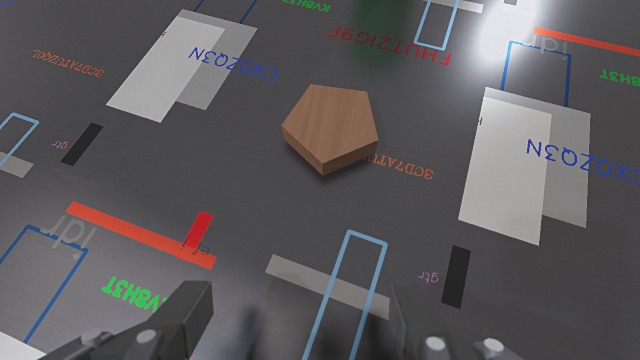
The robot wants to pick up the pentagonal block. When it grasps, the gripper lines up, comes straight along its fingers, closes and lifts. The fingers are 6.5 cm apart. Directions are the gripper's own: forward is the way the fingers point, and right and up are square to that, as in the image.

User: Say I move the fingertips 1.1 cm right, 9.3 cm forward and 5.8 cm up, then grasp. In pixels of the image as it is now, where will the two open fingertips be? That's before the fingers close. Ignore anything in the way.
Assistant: (276, 120) and (386, 121)

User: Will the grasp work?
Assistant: Yes.

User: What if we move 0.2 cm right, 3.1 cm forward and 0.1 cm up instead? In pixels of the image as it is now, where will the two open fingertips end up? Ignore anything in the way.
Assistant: (239, 256) and (382, 259)

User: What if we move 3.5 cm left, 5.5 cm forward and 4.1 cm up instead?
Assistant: (173, 158) and (303, 160)

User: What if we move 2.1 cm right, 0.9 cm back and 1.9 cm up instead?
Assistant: (261, 262) and (460, 266)

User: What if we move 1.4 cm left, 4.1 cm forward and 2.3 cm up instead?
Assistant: (209, 203) and (347, 205)

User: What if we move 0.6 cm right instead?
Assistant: (230, 297) and (406, 301)

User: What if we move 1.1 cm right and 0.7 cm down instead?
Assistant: (243, 313) and (418, 318)

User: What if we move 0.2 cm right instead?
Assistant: (217, 297) and (393, 301)
